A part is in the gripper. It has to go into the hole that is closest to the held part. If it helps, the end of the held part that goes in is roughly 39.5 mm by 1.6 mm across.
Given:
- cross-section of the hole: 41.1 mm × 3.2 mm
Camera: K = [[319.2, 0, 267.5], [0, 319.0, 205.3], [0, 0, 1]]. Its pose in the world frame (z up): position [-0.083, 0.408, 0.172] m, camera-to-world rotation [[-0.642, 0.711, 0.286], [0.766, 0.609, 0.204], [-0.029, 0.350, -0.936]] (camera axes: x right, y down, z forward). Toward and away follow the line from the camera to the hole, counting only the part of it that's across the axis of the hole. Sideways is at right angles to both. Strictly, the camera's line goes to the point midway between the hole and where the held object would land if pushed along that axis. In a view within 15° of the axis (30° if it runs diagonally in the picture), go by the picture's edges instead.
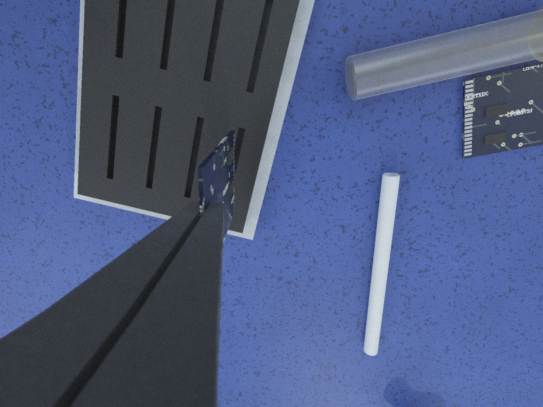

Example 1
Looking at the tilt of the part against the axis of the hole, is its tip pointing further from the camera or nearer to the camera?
Nearer
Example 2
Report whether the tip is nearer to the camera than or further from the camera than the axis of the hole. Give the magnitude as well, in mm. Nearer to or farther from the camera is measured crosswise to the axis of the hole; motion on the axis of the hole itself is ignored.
0.9 mm nearer
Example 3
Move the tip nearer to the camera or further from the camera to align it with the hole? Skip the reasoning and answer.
Further
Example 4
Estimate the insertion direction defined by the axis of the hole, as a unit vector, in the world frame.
[0.00, 0.00, -1.00]
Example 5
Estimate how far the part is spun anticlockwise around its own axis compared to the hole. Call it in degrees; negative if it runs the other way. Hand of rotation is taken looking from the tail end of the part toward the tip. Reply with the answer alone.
11
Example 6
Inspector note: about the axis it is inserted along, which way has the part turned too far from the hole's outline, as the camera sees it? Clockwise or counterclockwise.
counterclockwise
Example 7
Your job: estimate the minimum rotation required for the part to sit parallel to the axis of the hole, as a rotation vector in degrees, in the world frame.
[1, -2, 0]
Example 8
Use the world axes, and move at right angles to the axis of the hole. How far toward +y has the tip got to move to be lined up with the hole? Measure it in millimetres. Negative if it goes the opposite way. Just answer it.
-0.5
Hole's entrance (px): (233, 169)
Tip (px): (233, 172)
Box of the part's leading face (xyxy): [231, 129, 234, 210]
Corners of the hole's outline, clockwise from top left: (238, 127), (245, 128), (228, 207), (222, 206)
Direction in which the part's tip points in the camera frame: [0.04, -0.39, 0.92]
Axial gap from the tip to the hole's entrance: 8.2 mm
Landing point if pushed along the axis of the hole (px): (235, 168)
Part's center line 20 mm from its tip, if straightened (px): (226, 184)
